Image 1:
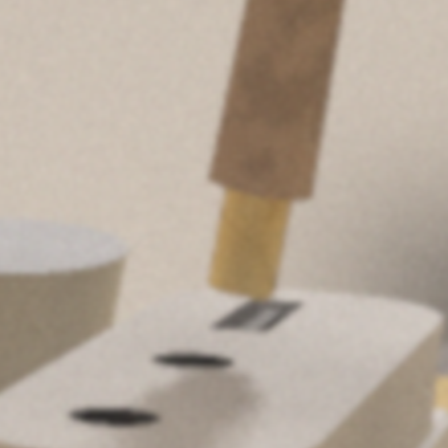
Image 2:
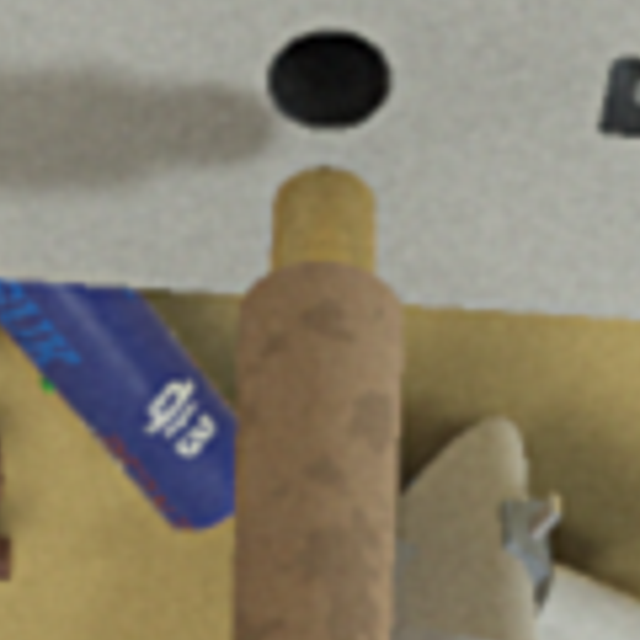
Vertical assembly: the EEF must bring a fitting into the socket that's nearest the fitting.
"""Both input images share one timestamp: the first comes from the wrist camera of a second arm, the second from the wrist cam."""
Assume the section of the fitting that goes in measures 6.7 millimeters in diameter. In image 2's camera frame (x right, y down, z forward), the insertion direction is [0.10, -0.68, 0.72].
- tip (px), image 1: (240, 290)
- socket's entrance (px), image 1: (193, 360)
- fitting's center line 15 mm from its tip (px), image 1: (270, 134)
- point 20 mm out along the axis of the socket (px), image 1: (203, 152)
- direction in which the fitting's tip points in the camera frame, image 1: [-0.16, 0.91, 0.39]
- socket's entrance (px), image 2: (329, 81)
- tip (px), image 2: (324, 200)
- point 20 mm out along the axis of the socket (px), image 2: (325, 277)
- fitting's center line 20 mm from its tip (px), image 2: (316, 444)
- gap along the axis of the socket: 7.2 mm
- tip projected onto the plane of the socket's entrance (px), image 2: (326, 133)
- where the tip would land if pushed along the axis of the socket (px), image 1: (236, 364)
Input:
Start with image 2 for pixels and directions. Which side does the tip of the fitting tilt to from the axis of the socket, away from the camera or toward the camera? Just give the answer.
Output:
toward
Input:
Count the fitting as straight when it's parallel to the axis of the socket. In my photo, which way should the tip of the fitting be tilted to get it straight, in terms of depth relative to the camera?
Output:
Away from the camera
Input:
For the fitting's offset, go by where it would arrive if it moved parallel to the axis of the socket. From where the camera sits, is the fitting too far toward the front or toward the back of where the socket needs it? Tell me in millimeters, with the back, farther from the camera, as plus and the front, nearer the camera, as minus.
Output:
+4.3 mm
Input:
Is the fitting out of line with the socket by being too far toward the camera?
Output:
No
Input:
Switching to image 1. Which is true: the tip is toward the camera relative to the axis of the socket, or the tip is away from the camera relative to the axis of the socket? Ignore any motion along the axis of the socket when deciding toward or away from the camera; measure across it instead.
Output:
toward
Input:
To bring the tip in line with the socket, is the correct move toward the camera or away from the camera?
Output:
away
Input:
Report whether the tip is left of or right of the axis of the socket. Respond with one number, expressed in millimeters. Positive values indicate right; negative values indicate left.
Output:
4.2
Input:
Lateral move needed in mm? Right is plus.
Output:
-4.2 mm
